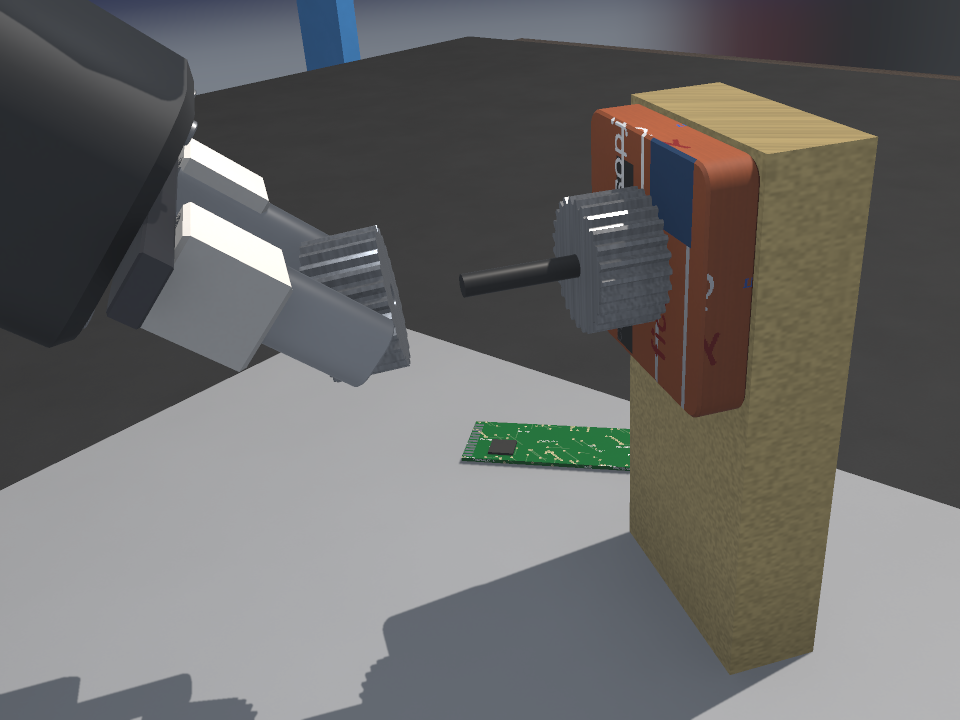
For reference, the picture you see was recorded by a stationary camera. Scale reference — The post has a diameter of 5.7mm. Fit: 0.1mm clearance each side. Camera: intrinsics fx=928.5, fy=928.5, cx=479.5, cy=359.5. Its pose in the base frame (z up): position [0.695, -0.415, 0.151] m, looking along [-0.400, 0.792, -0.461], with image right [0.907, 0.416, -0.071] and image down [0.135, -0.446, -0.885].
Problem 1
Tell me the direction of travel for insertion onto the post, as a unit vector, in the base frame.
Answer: [0.76, 0.65, 0.00]
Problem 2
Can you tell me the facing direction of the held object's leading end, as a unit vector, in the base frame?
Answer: [0.86, 0.49, 0.13]
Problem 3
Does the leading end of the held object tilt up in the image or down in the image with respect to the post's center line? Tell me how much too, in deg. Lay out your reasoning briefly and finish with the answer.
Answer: Leading end at (393, 295)
10 mm back along its center line: (351, 305)
If it were straight, that would be at (351, 303)
The difference has a component of 2.3 px down in the image
At about 4.32 px/mm, that's 2.3 / 4.32 = 0.5 mm
Its back end leans asin(0.5 / 10) = 3° that way, so its leading end points up in the image
Final answer: up, 3 degrees
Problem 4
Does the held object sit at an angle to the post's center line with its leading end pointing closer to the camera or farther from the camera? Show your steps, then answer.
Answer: If it were straight, the held object would be seen about 82° from end-on
It's seen about 95° from end-on
Its back end leans 95 - 82 = 13° farther from the camera, so its leading end points closer to the camera
Final answer: closer
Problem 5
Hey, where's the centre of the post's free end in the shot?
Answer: (462, 285)
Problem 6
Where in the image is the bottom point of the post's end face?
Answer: (464, 297)
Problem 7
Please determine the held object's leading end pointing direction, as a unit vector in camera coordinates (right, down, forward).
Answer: [0.97, -0.22, -0.01]
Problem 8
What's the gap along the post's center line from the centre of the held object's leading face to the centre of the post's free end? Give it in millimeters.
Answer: 16.6 mm
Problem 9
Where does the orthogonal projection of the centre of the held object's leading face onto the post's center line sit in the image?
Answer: (393, 298)
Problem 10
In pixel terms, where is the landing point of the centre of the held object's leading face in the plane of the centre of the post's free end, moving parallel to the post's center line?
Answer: (462, 283)
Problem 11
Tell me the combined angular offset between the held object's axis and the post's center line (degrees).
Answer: 13 degrees
